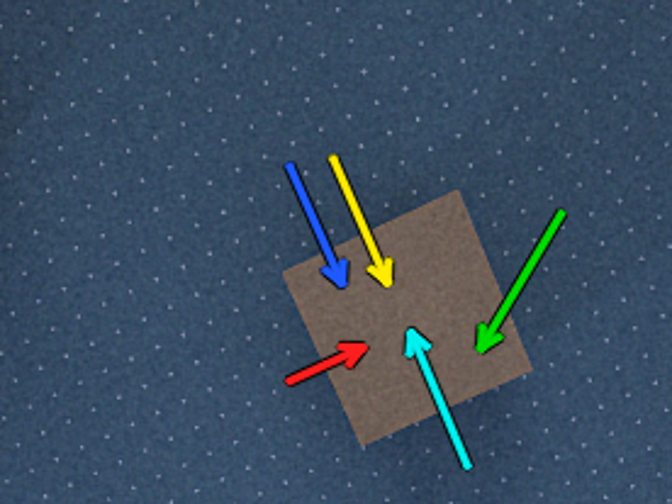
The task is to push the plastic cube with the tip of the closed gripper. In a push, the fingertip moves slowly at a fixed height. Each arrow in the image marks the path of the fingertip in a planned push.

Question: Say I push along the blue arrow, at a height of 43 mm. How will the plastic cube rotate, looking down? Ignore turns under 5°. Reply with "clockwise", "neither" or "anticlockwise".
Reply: anticlockwise
